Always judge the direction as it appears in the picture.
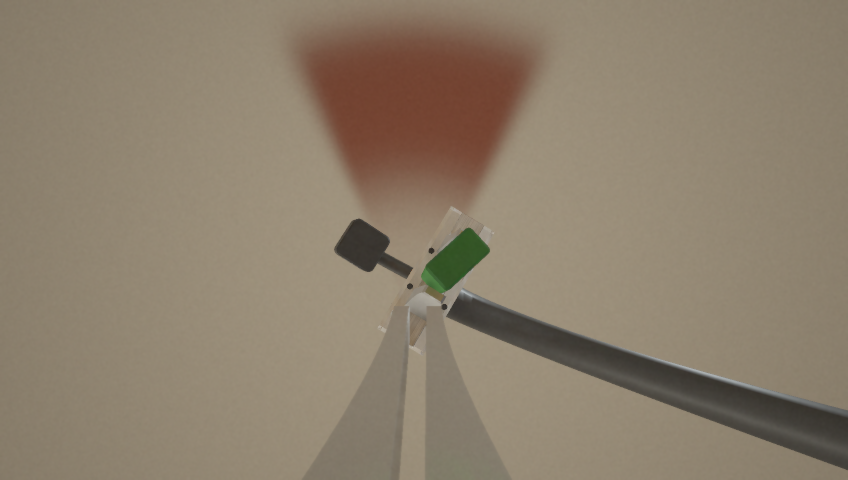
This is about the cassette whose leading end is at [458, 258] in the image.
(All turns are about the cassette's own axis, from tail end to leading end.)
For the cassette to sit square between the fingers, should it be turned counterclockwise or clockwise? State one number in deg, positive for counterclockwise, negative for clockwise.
17
